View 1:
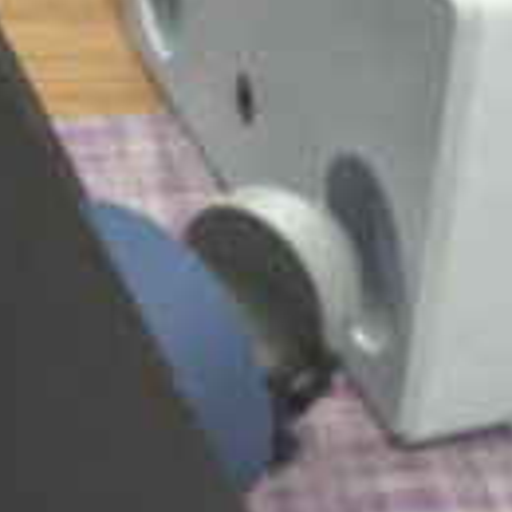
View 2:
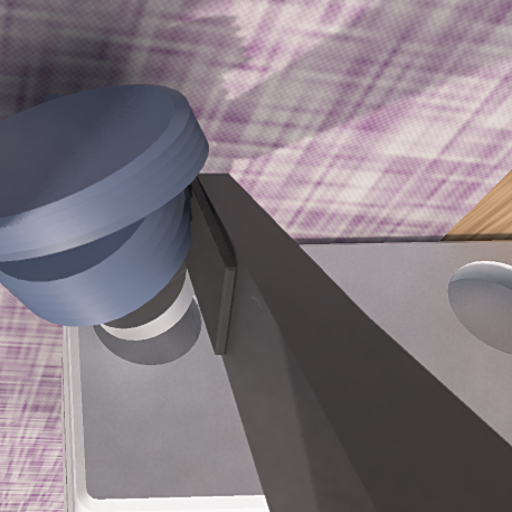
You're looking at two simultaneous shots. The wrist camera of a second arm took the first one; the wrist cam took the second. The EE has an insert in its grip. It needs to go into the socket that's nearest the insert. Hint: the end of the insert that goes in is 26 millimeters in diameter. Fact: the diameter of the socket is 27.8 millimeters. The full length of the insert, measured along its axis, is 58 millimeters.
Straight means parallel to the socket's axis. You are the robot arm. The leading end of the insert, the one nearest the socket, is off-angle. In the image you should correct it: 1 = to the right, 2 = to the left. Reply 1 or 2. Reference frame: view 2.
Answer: 2

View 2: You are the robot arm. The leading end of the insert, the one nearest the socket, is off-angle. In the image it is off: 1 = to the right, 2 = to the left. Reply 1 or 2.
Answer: 1

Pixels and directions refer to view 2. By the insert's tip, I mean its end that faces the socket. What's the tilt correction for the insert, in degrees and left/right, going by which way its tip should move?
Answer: 26° left

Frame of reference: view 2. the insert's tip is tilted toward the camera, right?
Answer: no

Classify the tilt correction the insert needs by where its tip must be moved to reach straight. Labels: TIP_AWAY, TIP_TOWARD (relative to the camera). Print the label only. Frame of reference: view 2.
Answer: TIP_TOWARD

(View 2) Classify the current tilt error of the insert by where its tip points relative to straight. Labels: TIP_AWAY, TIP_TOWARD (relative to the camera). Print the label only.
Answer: TIP_AWAY
